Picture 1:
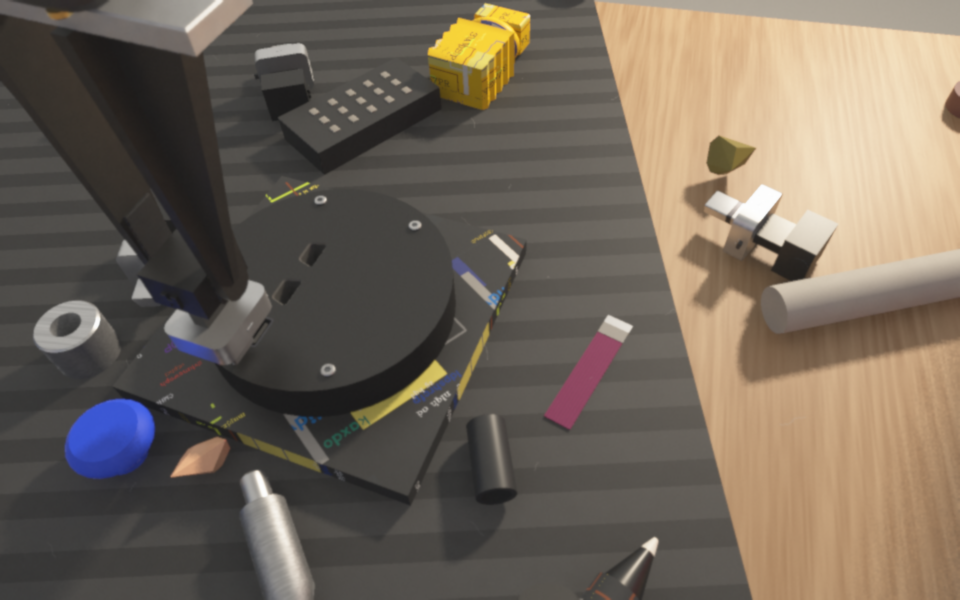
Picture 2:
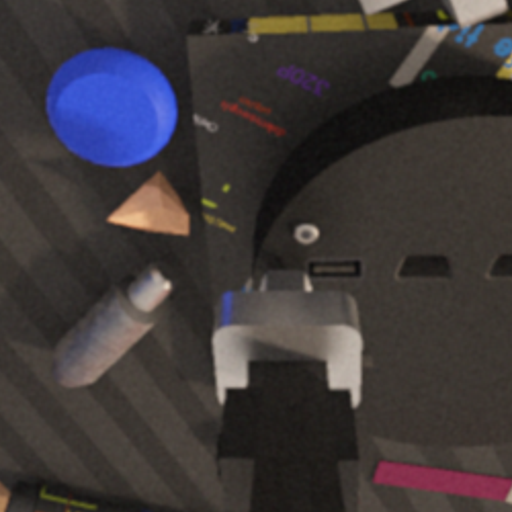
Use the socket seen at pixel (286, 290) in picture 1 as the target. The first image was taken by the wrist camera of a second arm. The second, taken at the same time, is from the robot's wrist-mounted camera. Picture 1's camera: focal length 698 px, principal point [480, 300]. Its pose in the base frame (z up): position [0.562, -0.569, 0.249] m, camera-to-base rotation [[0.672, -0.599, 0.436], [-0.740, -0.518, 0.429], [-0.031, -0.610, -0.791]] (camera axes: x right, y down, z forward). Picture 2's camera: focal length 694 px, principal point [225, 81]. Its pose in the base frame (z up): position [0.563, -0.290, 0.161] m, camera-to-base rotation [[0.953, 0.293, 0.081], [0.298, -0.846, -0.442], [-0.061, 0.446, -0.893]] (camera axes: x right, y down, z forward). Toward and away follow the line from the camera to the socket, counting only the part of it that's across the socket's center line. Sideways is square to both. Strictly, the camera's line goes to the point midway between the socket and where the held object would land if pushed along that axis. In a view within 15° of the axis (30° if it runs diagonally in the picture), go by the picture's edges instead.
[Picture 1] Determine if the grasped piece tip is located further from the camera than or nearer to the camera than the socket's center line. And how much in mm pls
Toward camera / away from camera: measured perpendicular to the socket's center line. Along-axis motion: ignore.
21.4 mm nearer

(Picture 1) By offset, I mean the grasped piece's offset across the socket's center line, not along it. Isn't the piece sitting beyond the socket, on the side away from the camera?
No

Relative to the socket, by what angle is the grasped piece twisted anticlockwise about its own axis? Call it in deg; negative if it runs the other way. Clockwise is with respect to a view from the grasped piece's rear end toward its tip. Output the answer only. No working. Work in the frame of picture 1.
0

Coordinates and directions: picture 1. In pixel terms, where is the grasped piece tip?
[238, 350]

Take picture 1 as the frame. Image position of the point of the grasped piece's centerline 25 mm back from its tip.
[216, 310]

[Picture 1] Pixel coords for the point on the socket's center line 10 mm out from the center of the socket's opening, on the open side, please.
[279, 274]

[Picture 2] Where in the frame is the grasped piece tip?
[285, 280]

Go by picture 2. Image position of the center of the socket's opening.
[425, 268]

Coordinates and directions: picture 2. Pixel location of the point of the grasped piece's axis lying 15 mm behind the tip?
[286, 327]

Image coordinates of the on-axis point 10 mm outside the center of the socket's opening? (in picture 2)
[434, 298]

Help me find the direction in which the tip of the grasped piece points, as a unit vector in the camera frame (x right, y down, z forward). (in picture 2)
[0.06, -0.45, 0.89]

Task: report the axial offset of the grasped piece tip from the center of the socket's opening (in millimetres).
3.3

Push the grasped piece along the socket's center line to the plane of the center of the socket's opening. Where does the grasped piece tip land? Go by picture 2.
[285, 270]

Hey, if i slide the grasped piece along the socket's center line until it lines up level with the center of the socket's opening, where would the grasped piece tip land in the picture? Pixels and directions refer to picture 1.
[241, 355]
